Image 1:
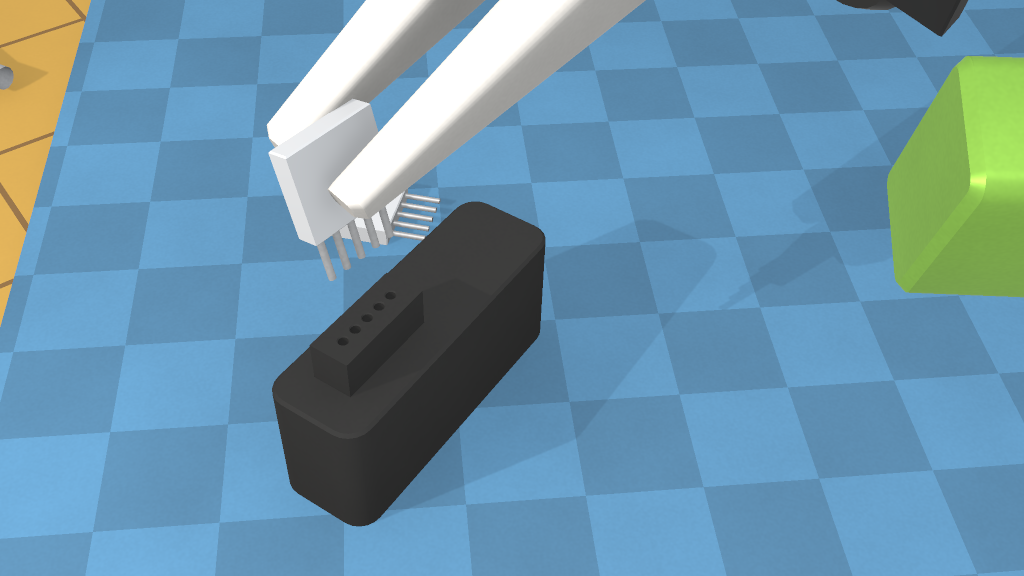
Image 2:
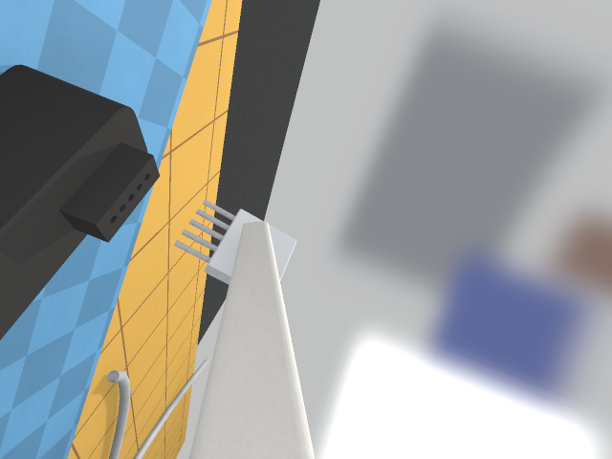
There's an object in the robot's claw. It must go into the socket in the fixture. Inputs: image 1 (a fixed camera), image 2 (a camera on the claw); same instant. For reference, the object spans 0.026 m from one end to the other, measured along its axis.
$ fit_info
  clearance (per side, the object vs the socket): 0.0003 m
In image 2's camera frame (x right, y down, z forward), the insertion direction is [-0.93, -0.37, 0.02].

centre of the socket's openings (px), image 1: (367, 317)
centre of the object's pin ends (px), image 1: (361, 256)
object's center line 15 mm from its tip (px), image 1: (338, 184)
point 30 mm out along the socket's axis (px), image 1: (355, 194)
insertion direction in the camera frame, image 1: [-0.02, 0.70, 0.72]
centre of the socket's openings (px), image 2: (131, 197)
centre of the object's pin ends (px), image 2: (190, 221)
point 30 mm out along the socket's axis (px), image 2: (243, 243)
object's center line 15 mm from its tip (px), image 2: (244, 250)
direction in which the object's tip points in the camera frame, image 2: [-0.85, -0.49, -0.20]
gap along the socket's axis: 15.8 mm
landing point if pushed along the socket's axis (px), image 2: (131, 197)
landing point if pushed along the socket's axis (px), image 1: (367, 317)

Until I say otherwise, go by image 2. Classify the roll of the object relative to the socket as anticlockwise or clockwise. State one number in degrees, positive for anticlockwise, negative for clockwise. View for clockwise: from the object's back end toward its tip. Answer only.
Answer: -7.0

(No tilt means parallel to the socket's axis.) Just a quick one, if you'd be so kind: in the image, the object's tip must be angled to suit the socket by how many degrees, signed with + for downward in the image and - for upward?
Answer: +6.5°

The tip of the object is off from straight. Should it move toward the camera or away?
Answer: away
